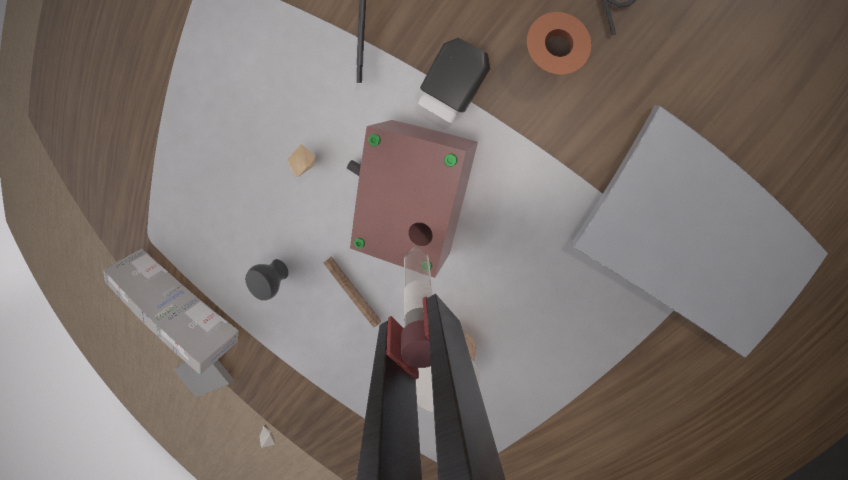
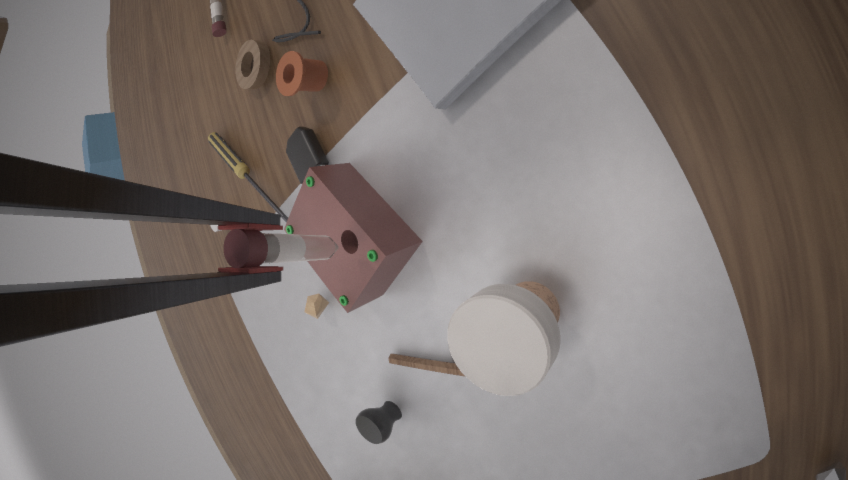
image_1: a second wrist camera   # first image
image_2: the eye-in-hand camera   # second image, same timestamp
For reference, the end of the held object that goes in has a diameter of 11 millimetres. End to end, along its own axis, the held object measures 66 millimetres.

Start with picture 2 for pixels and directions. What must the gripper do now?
Tilt the held object's back end 9° down in the image and 20° away from the camera, pivoting on its tip. Shift the held object 0.6 mm up in the image and 2.9 mm away from the camera. Then push it straight in.

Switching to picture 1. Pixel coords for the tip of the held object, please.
(415, 249)

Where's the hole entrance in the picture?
(420, 234)

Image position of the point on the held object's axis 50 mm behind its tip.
(420, 322)

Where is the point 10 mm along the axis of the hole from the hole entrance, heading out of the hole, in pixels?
(413, 242)

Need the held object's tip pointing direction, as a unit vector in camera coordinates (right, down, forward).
[-0.05, -0.50, 0.87]

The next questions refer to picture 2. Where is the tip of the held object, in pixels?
(336, 247)

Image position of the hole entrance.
(349, 241)

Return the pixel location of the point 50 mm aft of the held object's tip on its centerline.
(266, 248)

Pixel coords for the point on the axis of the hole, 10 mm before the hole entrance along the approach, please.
(334, 246)

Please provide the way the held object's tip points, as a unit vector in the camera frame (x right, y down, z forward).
[0.32, 0.01, 0.95]

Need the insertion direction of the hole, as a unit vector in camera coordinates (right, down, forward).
[0.57, -0.22, 0.79]

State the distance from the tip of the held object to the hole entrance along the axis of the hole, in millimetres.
11.8 mm

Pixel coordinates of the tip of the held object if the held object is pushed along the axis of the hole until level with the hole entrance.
(353, 241)

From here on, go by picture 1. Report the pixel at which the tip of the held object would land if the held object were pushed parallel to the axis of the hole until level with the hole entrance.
(423, 239)

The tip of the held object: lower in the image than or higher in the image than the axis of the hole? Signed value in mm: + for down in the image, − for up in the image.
2.4

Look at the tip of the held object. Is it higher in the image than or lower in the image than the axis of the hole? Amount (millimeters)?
Lower, 2.4 mm
